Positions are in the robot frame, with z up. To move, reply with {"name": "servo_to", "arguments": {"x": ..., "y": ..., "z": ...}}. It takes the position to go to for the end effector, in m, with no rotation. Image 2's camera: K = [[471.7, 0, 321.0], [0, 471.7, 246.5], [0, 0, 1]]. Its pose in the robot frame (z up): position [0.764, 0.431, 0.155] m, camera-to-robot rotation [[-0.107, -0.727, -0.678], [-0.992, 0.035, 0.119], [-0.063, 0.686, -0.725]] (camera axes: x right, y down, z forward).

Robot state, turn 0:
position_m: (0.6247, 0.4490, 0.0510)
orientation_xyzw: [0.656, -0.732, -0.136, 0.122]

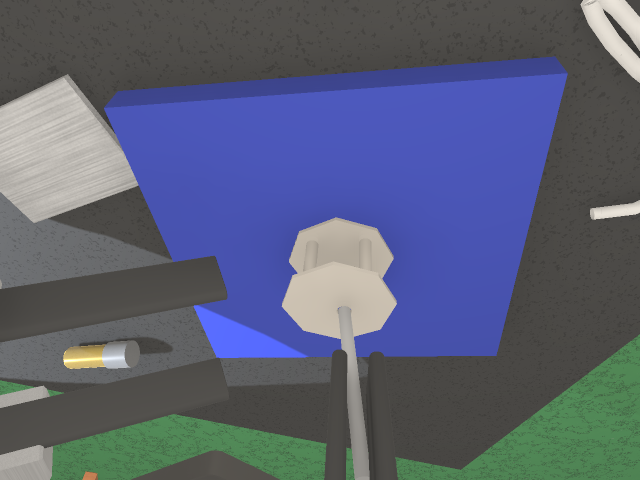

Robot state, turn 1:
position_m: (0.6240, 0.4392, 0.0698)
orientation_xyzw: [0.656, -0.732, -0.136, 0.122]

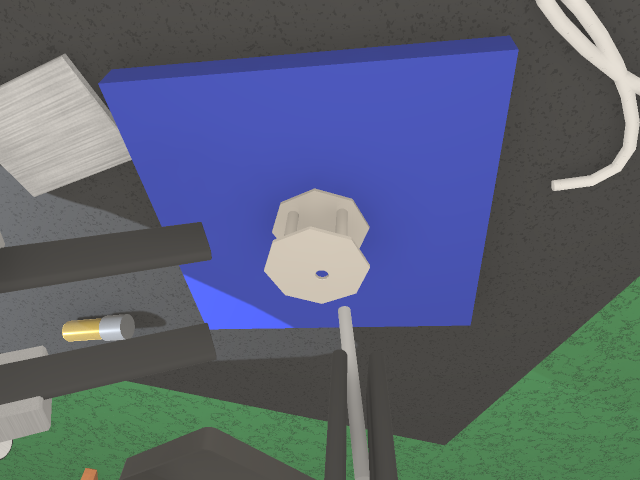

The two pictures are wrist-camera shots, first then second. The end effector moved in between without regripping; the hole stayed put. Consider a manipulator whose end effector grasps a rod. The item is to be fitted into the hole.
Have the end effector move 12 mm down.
{"name": "servo_to", "arguments": {"x": 0.6240, "y": 0.4392, "z": 0.0578}}
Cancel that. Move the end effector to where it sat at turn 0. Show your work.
Now at (0.6240, 0.4392, 0.0698)
Move by (0.0007, 0.0098, -0.0188)
x: 0.6240 + 0.0007 = 0.6247
y: 0.4392 + 0.0098 = 0.4490
z: 0.0698 - 0.0188 = 0.0510
Final answer: {"name": "servo_to", "arguments": {"x": 0.6247, "y": 0.4490, "z": 0.0510}}
